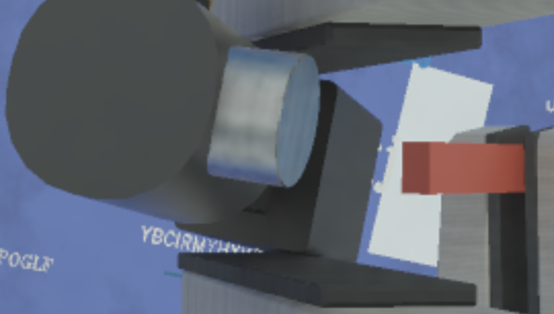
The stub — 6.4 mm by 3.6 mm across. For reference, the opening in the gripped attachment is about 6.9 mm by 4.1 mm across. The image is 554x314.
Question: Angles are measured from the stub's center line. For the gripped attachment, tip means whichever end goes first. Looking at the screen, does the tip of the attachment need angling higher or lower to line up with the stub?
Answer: Higher
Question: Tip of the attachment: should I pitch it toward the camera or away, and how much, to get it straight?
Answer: Toward, 15.6°
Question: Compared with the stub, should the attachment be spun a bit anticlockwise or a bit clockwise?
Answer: anticlockwise
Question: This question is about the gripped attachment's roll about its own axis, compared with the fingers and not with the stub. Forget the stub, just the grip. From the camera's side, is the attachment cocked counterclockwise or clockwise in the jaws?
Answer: clockwise
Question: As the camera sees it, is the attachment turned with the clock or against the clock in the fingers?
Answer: with
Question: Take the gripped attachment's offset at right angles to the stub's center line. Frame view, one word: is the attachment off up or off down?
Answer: down
